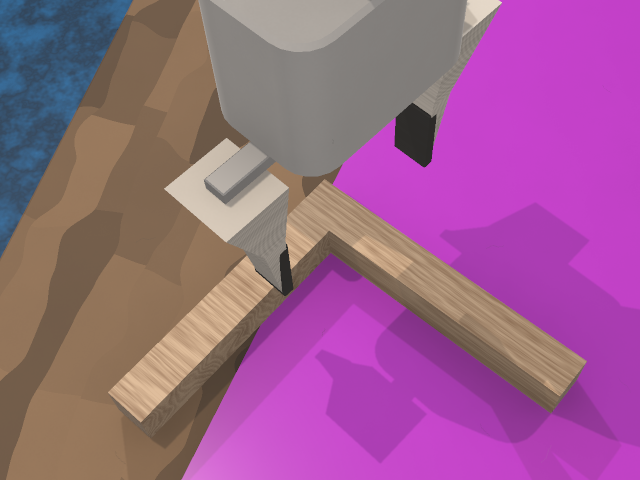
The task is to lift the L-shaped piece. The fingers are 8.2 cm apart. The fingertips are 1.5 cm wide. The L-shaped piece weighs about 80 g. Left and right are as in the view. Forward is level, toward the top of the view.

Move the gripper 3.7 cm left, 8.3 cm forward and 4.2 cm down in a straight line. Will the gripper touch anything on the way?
No
